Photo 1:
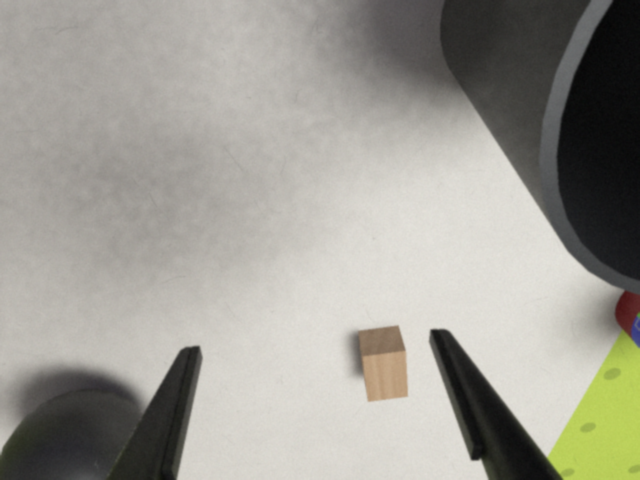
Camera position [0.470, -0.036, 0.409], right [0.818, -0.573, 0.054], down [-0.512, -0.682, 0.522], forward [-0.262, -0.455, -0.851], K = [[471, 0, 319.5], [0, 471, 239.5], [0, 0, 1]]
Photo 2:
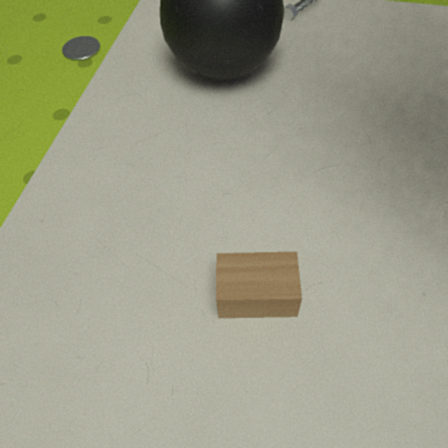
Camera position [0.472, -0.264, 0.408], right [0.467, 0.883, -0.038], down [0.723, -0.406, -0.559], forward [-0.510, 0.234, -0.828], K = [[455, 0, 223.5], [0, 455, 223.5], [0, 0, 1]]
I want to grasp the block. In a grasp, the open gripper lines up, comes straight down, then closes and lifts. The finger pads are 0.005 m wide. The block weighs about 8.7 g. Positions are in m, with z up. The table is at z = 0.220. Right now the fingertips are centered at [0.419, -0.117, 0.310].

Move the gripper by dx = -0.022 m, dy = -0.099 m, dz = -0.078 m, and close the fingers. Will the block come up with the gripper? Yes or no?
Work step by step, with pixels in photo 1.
Open fingertips: [321, 370] and [442, 361]
Their height above the table: 0.012 m
Way in: clear.
The fingers overlap it by 0.007 m from their tips.
Width at the pads: 0.021 m
Once gripped, the pads press on it about 5° from head-on.
Weight: about 8.7 g
Center of mass: [383, 363], 0.001 m horizontally from the middle of where it's gripped
The pads can hold that.
Answer: Yes
